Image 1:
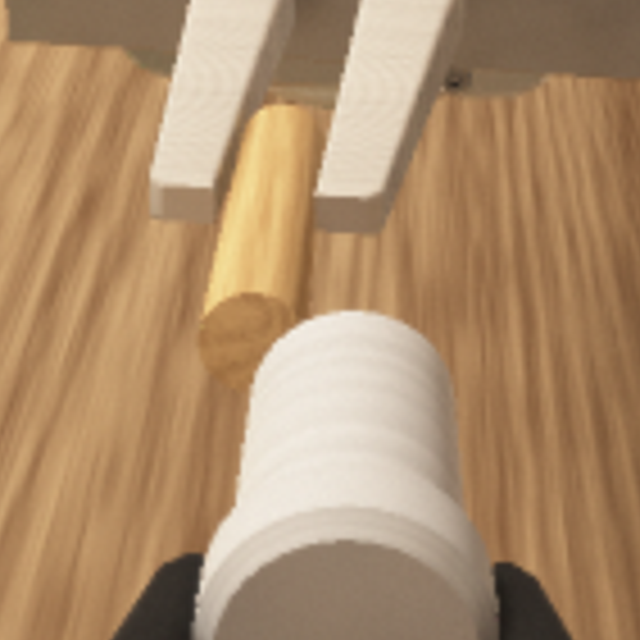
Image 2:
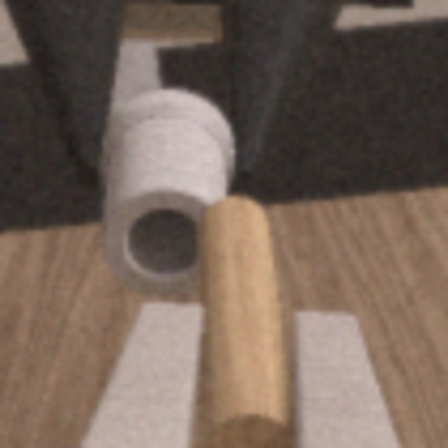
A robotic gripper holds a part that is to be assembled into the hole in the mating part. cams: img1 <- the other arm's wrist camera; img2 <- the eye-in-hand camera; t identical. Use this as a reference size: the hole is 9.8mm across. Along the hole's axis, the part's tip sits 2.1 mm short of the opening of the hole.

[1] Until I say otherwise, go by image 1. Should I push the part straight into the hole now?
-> No. Shift the part 8.7 mm to the right and 3.3 mm further from the camera. Then slide it straight in.

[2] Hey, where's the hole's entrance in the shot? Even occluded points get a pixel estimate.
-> [353, 403]

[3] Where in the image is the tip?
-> [251, 342]

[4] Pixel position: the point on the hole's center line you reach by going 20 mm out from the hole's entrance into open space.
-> [356, 280]

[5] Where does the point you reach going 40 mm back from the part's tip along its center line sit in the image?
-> [282, 143]

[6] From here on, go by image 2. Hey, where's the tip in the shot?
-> [233, 228]

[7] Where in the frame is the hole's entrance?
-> [165, 244]

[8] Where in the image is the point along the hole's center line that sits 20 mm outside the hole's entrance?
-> [162, 340]

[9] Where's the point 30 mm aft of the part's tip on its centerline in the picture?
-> [244, 382]

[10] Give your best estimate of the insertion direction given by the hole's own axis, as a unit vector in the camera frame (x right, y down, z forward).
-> [-0.01, -0.33, 0.94]

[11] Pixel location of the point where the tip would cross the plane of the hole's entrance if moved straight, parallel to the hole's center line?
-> [232, 219]

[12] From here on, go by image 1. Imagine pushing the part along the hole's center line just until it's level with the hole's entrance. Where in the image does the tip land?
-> [249, 356]

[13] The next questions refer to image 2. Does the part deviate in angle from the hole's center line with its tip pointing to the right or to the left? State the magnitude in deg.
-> 0 deg
